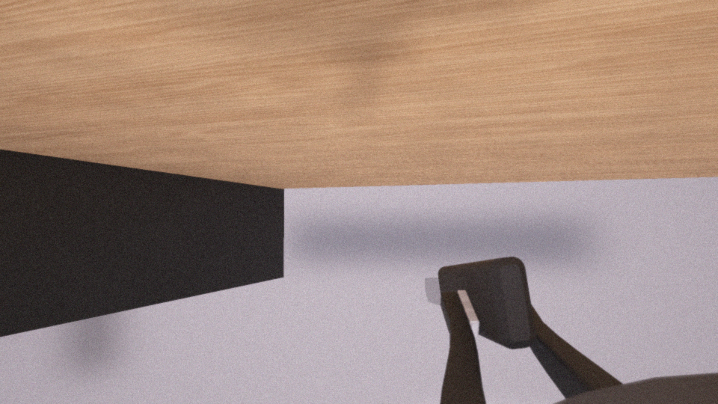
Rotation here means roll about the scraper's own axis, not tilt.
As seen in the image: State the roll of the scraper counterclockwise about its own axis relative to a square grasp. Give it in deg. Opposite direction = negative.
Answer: 6
